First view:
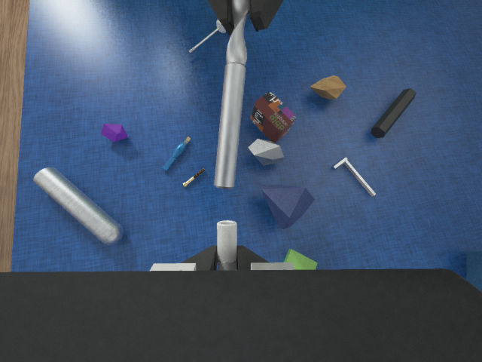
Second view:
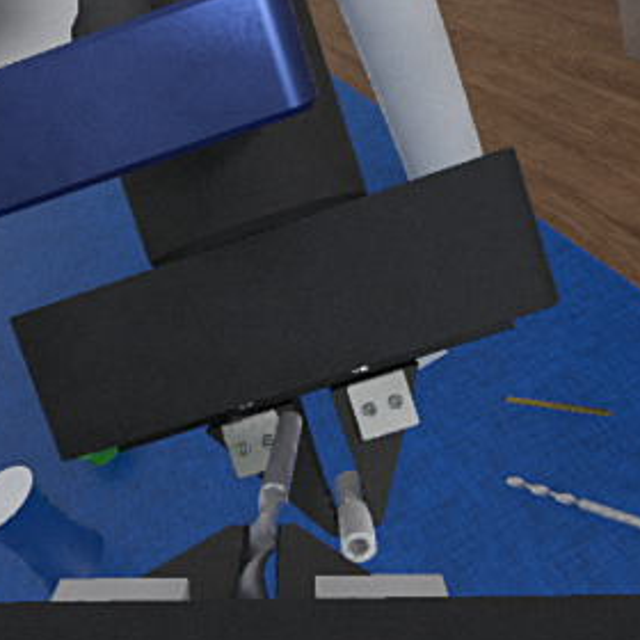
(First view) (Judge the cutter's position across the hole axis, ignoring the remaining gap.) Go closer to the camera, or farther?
Farther.
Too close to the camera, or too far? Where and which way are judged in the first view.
Too close.
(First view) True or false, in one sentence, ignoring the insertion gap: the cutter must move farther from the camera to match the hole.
True, it must move farther from the camera.
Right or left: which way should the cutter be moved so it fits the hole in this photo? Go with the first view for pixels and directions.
right
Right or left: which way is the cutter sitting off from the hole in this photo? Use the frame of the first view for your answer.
left
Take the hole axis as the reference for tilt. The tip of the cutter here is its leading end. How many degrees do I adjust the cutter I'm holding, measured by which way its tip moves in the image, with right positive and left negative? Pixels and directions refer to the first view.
6°
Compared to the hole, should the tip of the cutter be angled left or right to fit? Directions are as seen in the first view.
Right.
